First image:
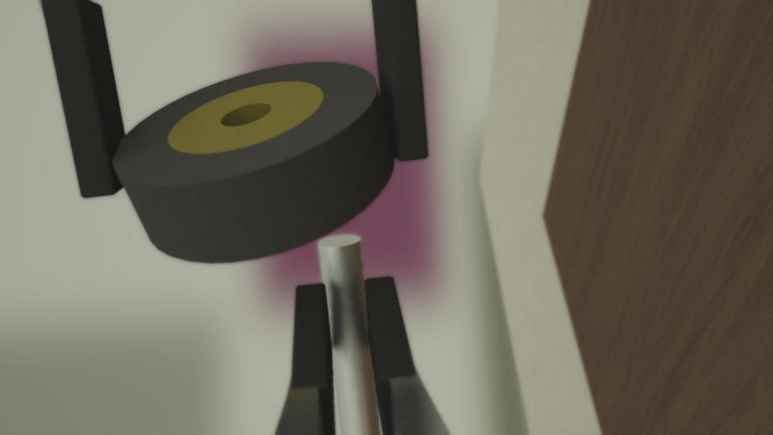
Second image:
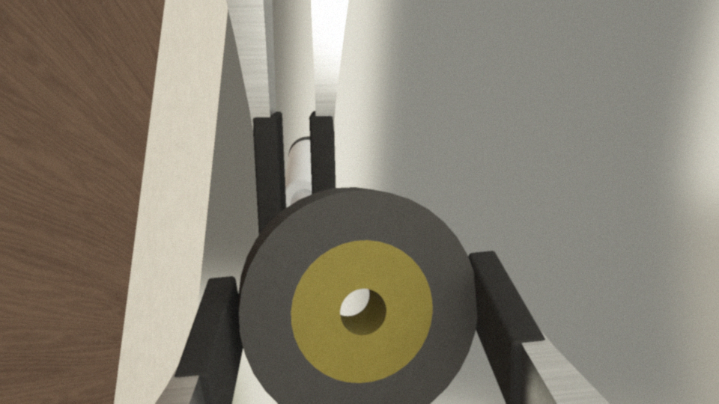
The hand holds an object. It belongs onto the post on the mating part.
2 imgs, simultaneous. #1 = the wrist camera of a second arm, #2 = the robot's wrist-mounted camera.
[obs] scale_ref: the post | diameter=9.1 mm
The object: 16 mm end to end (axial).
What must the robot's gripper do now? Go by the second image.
Swing the object's rear end 8.3 deg left and 17.6 deg farther from the camera, pivoting on its leading end. Move the object 12 mm left and 2 mm farther from the camera. Then push it straight on.
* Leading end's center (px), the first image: (272, 188)
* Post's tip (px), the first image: (339, 240)
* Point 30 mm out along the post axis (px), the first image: (323, 95)
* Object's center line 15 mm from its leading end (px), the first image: (248, 121)
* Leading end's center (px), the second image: (348, 295)
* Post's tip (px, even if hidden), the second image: (298, 275)
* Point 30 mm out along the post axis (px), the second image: (293, 344)
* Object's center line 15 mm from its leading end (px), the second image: (362, 310)
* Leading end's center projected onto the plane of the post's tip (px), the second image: (346, 269)
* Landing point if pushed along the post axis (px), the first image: (280, 248)
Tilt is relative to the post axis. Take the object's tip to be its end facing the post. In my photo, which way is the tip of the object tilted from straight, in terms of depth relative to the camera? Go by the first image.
Away from the camera
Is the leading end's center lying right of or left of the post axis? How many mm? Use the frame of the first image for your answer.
Left, 12 mm
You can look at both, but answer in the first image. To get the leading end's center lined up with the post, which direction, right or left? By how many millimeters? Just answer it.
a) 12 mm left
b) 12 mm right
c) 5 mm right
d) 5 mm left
b
